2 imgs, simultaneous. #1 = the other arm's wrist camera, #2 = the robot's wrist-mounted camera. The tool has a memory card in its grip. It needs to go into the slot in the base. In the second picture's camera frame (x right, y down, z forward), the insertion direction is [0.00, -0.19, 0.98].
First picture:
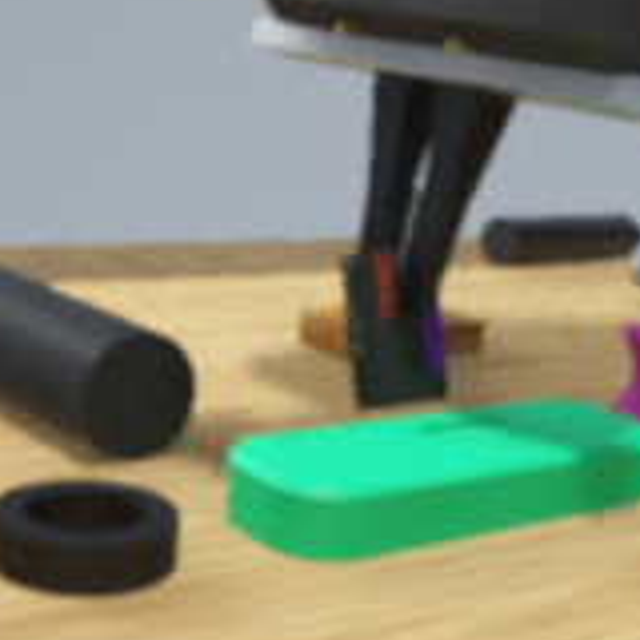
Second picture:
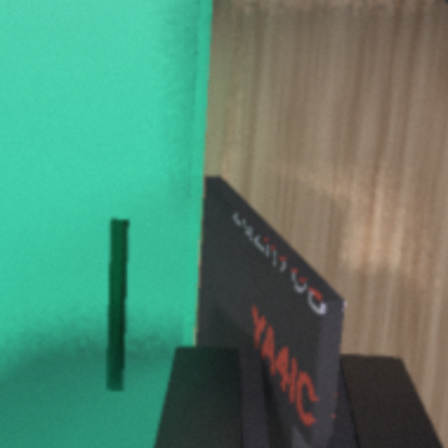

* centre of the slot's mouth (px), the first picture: (463, 424)
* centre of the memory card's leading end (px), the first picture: (403, 405)
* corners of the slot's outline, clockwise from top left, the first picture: (415, 429), (501, 417), (508, 420), (422, 432)
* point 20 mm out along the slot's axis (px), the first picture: (475, 331)
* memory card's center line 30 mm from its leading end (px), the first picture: (389, 262)
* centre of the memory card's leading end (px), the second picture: (207, 266)
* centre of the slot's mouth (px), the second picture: (117, 307)
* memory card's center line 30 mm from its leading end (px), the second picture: (311, 421)
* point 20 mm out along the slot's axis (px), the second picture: (88, 409)
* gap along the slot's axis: 2 mm
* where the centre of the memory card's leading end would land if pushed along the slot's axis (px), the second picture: (207, 261)
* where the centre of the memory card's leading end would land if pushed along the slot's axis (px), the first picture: (402, 412)

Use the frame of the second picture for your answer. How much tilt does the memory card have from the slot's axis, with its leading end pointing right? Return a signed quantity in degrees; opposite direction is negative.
-18

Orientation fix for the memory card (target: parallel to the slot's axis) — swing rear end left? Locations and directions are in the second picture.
yes

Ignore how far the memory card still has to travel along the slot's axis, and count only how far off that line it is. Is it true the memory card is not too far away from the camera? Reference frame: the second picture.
Yes

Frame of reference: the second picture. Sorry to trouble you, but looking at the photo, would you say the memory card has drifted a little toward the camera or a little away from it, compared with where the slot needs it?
toward

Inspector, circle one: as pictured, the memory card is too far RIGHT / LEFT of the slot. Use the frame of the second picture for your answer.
Right

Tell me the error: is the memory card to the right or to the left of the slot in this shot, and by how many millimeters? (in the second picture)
To the right, 10 millimeters

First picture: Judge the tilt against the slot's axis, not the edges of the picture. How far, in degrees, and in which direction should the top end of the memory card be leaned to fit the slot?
13° to the right
